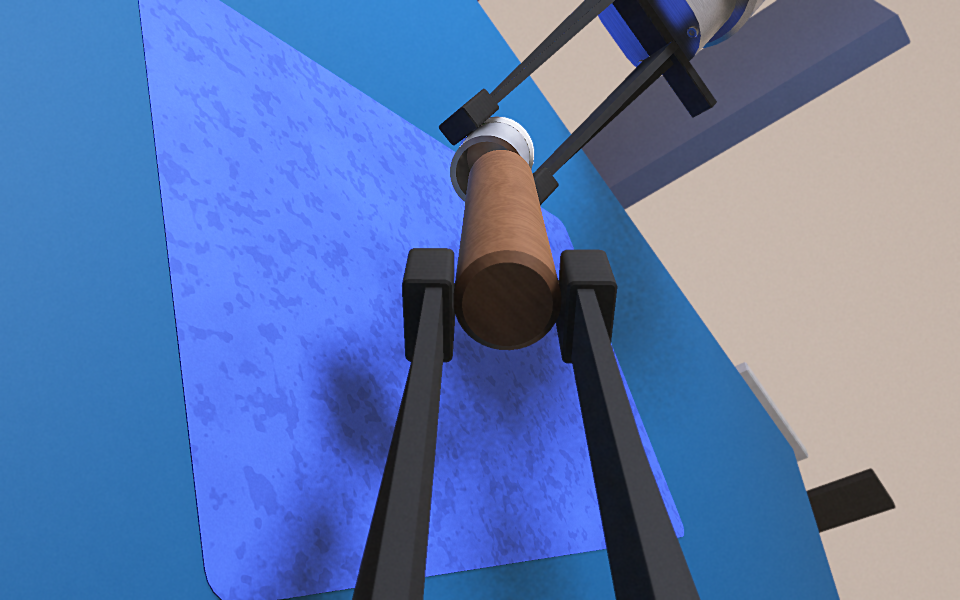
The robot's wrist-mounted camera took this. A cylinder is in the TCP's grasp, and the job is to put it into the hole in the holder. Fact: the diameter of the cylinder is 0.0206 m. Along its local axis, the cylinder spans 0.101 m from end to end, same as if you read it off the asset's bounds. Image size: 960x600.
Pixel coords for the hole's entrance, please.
(487,173)
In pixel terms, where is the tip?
(500,181)
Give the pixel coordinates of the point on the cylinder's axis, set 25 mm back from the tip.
(501,201)
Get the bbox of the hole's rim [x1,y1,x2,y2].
[455, 141, 518, 204]
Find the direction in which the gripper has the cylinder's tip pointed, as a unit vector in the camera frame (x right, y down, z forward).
[0.01, -0.38, 0.92]
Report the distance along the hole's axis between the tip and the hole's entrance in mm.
Hard to tell from nearly end-on: roughly 0 to 21 mm. A look from the side would help.
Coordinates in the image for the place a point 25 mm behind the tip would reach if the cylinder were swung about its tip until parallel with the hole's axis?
(492,200)
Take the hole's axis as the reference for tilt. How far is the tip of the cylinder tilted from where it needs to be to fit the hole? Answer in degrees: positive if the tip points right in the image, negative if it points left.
-6°
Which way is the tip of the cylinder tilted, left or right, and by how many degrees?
Left, 6 degrees
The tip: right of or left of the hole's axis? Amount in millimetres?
Right, 6 mm
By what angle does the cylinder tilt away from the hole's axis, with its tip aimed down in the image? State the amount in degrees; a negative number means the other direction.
0
